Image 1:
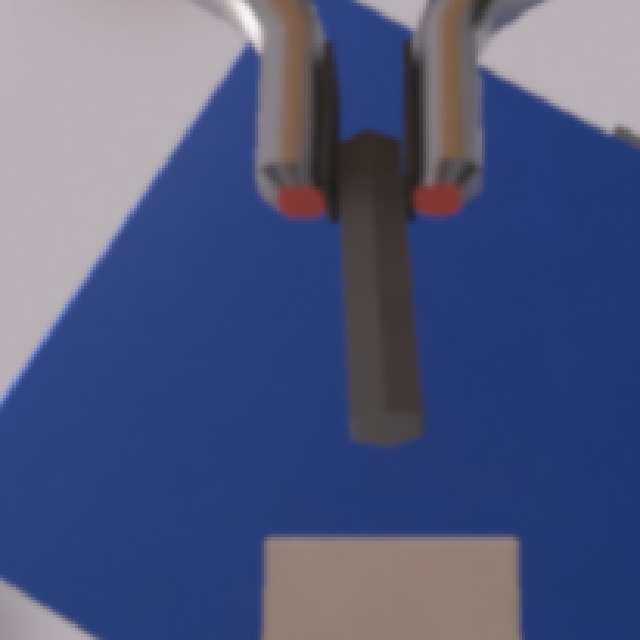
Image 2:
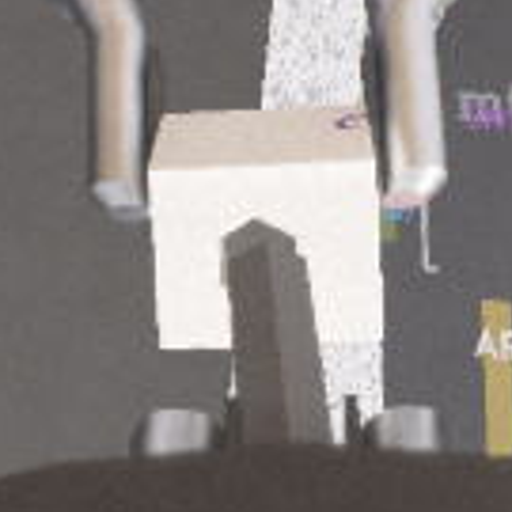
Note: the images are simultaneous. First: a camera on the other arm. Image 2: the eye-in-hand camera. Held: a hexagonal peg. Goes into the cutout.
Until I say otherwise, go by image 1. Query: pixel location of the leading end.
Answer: [388, 430]

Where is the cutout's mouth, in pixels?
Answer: [401, 558]

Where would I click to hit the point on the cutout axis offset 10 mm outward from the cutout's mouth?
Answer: [401, 451]

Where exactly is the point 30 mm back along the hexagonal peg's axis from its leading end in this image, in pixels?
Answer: [370, 176]

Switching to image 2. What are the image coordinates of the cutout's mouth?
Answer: [256, 260]

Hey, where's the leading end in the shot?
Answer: [266, 276]

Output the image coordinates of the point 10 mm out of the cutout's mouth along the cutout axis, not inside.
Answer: [254, 303]

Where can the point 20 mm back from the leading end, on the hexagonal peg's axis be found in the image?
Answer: [284, 432]

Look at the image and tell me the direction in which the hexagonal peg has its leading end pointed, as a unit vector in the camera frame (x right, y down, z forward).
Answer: [-0.07, -0.38, 0.92]

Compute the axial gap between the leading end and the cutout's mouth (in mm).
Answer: 11 mm

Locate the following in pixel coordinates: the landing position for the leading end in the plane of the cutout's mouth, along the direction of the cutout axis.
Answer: [268, 230]

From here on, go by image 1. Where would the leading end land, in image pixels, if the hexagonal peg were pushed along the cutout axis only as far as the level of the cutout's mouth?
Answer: [387, 552]

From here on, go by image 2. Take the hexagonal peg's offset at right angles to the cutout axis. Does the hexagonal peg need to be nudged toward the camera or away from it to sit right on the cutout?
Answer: Away from it

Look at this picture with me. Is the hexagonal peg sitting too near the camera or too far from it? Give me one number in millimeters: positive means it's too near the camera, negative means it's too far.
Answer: +3 mm

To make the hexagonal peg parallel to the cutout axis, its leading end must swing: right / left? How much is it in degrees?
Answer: right, 5°

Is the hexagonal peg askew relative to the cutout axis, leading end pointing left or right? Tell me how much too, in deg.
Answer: left, 5°

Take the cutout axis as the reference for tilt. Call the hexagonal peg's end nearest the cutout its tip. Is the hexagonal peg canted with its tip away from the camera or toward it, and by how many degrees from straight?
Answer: Tip toward the camera, 13°

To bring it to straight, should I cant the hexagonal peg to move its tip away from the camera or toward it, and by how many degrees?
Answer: Tip away from the camera, 13°

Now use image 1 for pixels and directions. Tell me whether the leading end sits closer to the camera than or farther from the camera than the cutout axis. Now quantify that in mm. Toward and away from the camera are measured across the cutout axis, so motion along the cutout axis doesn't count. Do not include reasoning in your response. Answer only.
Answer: closer, 3 mm

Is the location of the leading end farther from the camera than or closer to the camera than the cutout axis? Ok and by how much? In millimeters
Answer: closer, 3 mm
